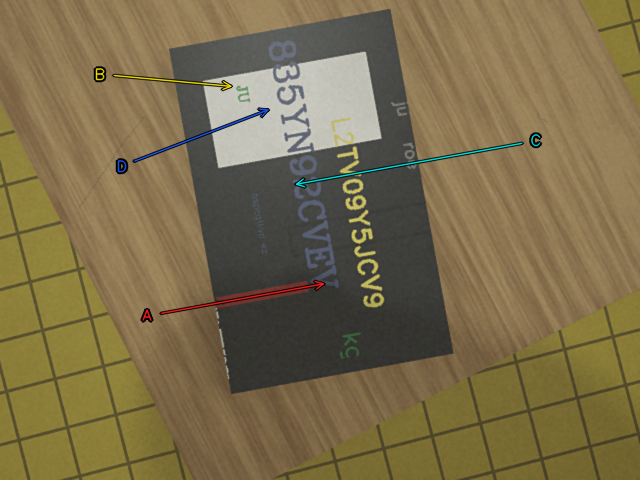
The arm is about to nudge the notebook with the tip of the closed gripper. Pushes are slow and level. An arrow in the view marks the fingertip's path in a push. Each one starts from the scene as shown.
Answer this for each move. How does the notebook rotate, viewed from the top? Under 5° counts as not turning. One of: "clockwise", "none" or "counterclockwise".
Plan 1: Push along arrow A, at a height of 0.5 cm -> counterclockwise
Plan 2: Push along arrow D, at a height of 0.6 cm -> clockwise
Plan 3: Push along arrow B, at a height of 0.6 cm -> clockwise
